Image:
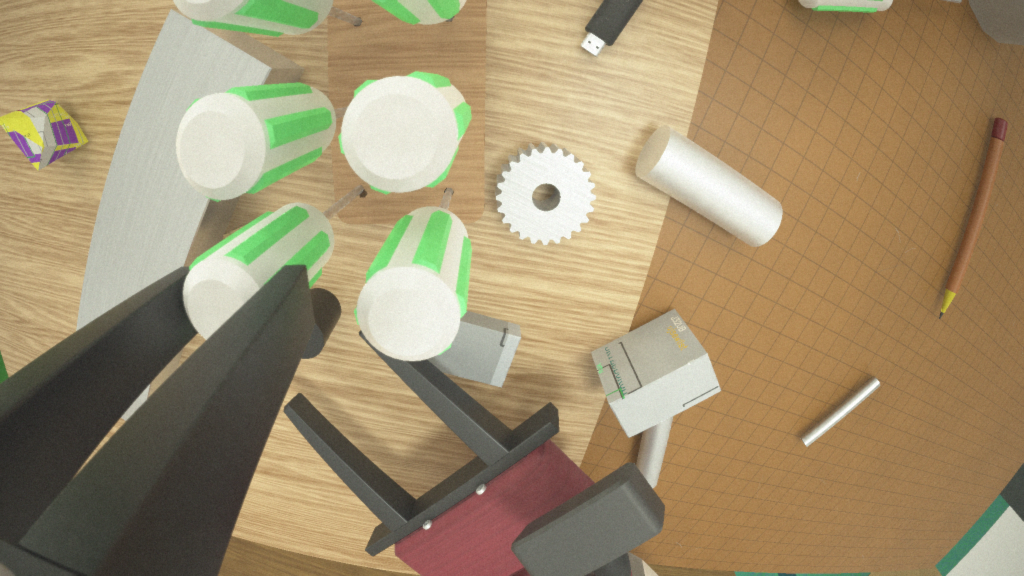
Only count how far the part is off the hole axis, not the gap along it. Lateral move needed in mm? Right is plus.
0.7 mm
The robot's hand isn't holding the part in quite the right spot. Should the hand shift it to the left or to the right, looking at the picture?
It should shift it to the right.
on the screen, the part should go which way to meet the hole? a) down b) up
a
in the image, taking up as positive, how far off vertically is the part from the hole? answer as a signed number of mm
+2.2 mm
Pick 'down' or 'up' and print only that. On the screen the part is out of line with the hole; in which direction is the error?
up
